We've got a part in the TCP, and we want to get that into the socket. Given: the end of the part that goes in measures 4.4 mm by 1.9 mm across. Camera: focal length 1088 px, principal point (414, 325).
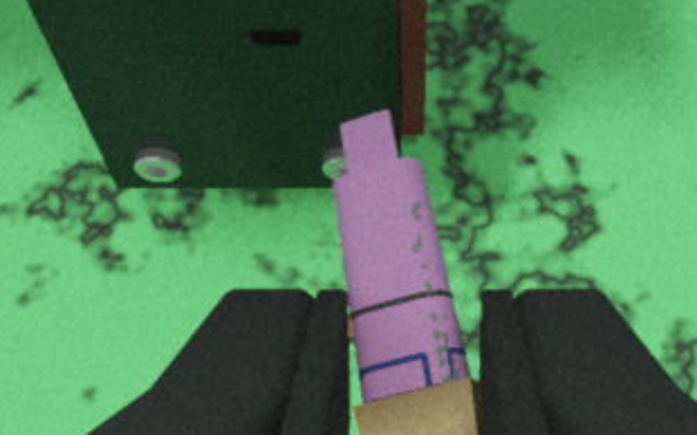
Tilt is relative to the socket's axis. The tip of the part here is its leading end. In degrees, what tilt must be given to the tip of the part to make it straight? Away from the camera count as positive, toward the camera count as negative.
+8.0°
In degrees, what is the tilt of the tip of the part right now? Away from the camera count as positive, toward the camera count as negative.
-8.0°
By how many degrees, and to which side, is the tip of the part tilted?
11.0° to the left
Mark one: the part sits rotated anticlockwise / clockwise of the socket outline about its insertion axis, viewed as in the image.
anticlockwise
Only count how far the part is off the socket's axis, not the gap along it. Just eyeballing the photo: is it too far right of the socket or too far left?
It's too far right.
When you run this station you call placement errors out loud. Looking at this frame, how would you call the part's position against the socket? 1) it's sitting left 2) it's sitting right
2
